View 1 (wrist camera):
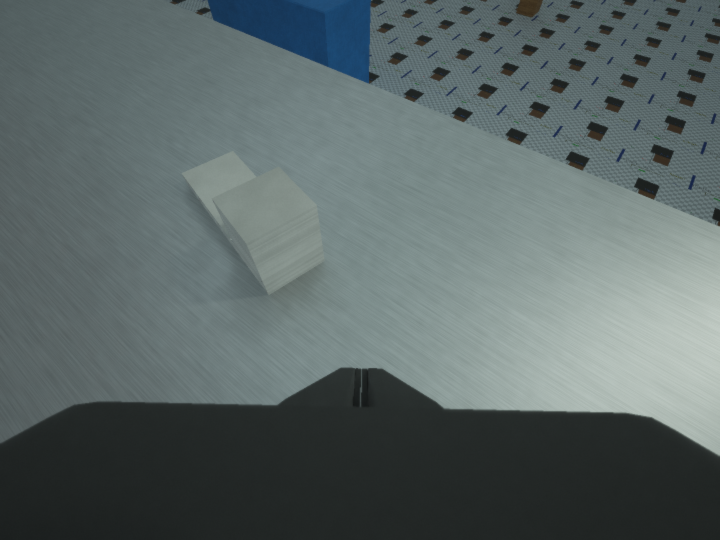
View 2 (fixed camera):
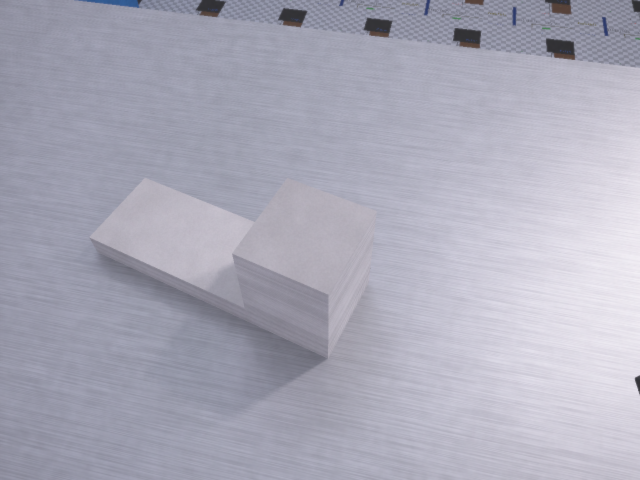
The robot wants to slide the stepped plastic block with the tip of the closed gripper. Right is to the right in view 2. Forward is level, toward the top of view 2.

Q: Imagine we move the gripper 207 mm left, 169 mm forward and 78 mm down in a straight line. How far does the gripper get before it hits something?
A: About 118 mm
